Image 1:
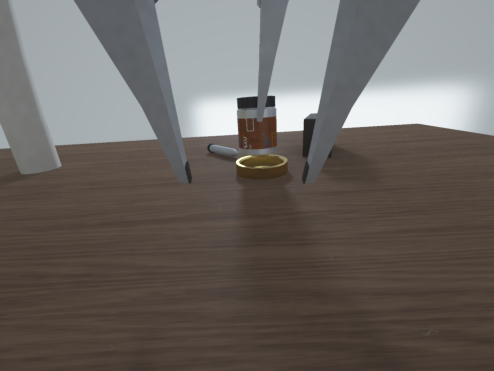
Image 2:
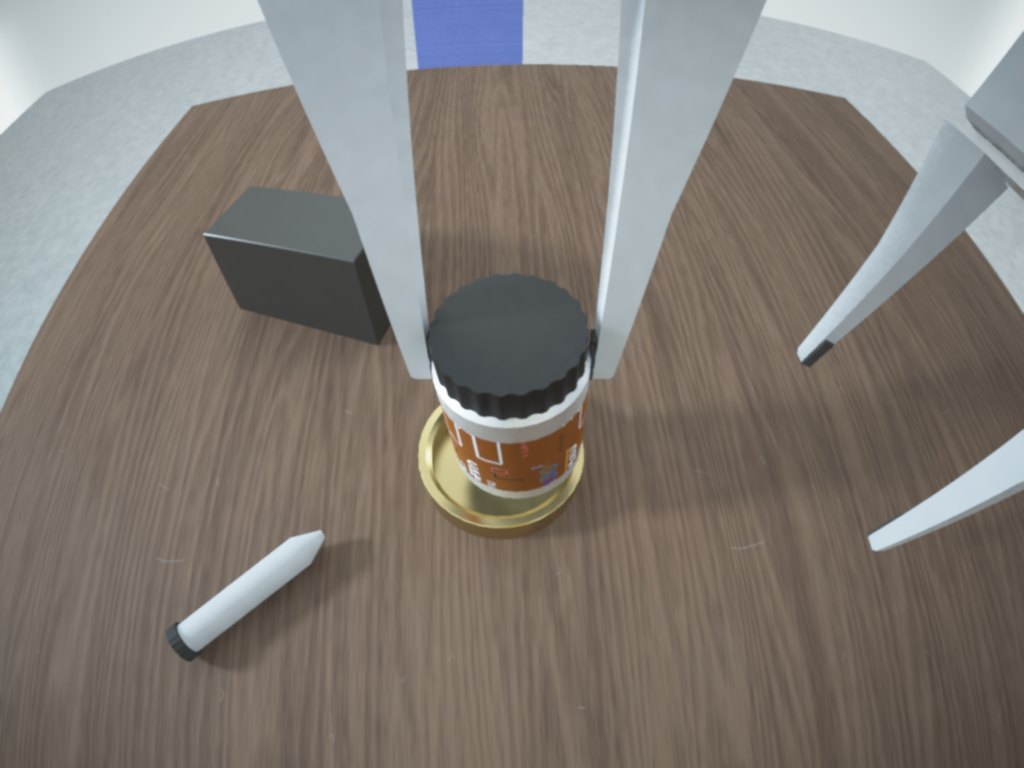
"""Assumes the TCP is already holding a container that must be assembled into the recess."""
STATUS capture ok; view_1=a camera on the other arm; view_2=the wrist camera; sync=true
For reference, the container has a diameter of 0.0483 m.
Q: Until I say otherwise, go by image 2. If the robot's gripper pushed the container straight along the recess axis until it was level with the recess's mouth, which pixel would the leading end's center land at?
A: [518, 457]
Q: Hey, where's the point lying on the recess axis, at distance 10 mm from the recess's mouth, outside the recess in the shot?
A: [500, 436]
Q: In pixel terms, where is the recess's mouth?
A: [500, 448]
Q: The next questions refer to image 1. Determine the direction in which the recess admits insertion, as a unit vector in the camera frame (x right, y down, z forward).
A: [0.06, 0.93, 0.36]
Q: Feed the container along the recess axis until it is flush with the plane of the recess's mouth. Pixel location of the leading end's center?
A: [258, 162]
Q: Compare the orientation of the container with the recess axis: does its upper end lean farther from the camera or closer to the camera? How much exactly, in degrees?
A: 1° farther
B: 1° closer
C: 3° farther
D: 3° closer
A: C
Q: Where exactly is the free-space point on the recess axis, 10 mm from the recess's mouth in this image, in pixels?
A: [261, 153]
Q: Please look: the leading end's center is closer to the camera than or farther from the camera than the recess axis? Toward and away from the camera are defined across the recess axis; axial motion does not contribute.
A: Closer
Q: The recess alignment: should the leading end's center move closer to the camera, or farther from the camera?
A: Farther
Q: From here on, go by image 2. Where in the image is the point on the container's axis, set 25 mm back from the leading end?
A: [515, 407]
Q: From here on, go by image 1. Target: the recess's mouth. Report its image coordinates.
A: [261, 160]
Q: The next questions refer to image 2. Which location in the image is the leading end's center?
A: [518, 442]
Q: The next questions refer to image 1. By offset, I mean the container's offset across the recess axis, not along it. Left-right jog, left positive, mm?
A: -4.1 mm
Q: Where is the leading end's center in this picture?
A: [258, 152]
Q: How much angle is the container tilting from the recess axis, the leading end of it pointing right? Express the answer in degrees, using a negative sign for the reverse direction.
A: 0
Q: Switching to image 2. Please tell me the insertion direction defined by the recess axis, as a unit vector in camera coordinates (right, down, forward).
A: [0.00, 0.57, 0.82]
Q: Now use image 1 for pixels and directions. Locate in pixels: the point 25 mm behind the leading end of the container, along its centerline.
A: [257, 132]
